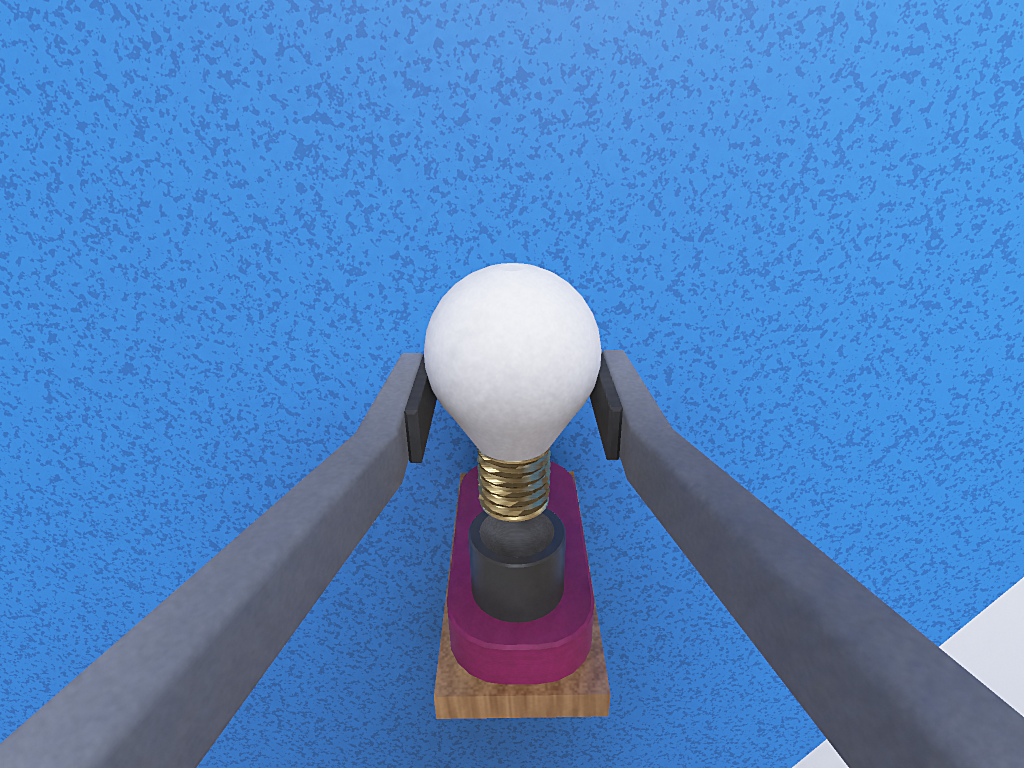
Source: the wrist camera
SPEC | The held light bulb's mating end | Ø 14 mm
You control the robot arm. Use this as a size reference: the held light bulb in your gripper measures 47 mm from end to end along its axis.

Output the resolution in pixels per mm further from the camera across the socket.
3.3
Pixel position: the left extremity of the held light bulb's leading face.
(480, 500)
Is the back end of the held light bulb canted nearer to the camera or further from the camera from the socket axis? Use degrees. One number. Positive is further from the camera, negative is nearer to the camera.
0
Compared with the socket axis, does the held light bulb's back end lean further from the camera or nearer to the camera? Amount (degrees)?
0°
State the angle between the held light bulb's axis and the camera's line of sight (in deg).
52
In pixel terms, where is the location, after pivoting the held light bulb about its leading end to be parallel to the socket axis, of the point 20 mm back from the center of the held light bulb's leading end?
(512, 411)
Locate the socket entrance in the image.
(516, 530)
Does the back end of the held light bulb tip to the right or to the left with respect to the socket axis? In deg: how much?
0°
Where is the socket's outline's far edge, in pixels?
(516, 506)
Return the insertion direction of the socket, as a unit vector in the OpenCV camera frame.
[0.01, 0.89, 0.46]
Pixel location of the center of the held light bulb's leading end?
(514, 500)
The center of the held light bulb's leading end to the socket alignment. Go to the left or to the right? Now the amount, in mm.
0.4 mm right
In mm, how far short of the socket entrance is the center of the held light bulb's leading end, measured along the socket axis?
7.6 mm
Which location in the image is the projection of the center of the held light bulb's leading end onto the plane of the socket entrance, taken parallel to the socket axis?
(514, 530)
